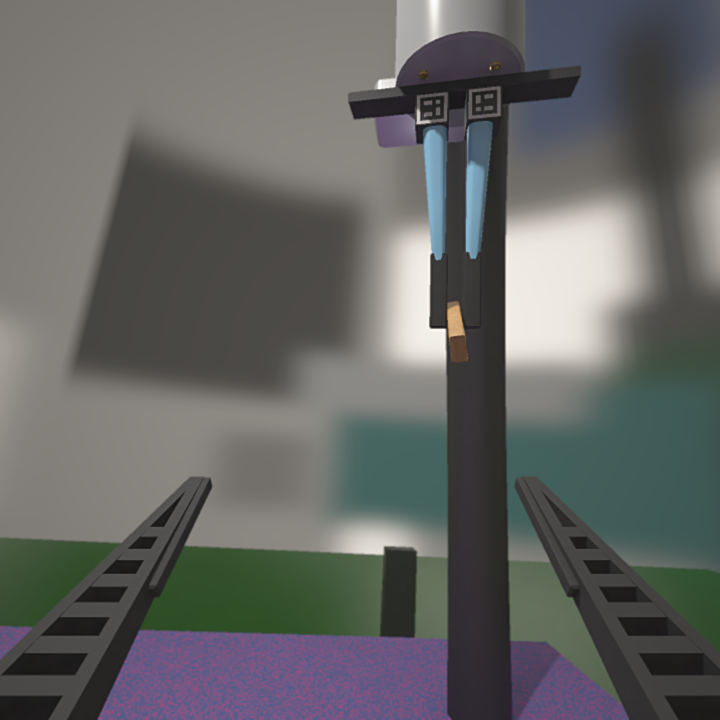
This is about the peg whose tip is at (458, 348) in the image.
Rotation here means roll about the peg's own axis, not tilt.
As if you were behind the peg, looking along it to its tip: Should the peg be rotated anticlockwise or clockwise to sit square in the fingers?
Anticlockwise

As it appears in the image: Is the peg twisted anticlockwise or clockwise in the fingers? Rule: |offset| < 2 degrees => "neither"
Anticlockwise
